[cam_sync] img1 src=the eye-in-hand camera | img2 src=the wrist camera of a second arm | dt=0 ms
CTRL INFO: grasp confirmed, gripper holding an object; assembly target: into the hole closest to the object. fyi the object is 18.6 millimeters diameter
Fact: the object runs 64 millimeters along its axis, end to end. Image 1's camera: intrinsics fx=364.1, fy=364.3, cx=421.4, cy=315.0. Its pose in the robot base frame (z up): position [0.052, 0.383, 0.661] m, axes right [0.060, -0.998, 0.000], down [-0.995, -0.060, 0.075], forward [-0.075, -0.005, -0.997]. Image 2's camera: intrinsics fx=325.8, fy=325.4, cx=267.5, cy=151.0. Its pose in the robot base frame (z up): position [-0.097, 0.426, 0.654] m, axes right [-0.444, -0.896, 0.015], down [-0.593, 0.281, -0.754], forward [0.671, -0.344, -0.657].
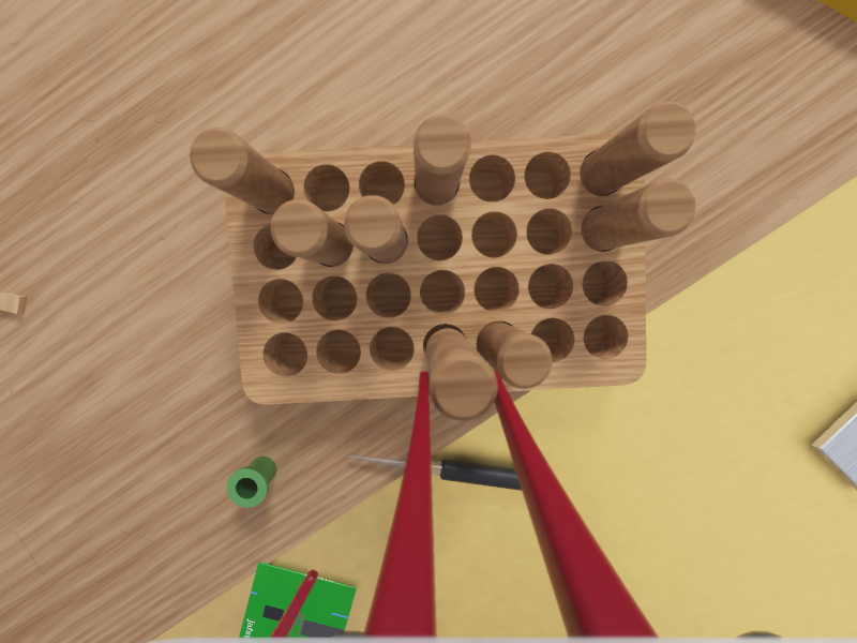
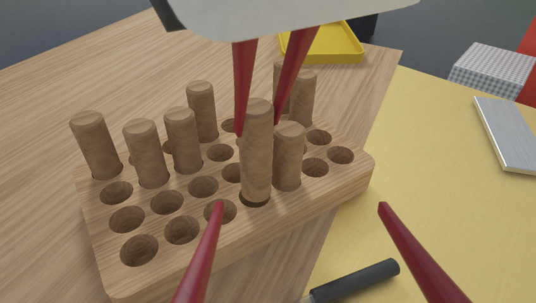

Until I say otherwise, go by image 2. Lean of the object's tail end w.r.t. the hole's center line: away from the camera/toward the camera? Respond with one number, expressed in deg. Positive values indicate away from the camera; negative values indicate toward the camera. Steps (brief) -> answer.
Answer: Tip at (256, 192)
50 mm back along its center line: (255, 127)
If it were straight, that would be at (255, 127)
The difference has a component of 0.0 px away from the camera
At about 1.16 px/mm, that's 0.0 / 1.16 = 0.0 mm
Its tail end leans asin(0.0 / 50) = 0° that way
Answer: 0
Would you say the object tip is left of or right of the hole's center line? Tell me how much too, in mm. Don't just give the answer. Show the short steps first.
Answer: Tip at (256, 192), hole at (254, 195)
Gap along the axis ≈ 3.1 mm
Pushed straight in, it lands at (256, 195)
Its miss has a component of 1.6 px right
Scale that way ≈ 1.6 px/mm
Offset = 1.6 / 1.6 = 1.0 mm
Answer: Right, 1.0 mm
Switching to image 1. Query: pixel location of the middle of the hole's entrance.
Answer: (445, 346)
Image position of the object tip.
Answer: (447, 349)
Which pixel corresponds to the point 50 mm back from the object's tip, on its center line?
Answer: (458, 376)
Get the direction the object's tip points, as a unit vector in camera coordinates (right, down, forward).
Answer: [0.00, -0.07, 1.00]
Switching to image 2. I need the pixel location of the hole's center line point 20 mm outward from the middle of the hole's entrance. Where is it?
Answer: (254, 172)
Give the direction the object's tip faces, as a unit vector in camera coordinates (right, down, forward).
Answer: [-0.02, 0.75, 0.66]
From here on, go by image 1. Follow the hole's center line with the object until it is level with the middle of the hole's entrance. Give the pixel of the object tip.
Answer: (446, 347)
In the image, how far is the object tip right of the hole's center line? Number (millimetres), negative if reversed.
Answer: 0.7
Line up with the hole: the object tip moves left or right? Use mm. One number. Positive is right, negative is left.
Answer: -0.7
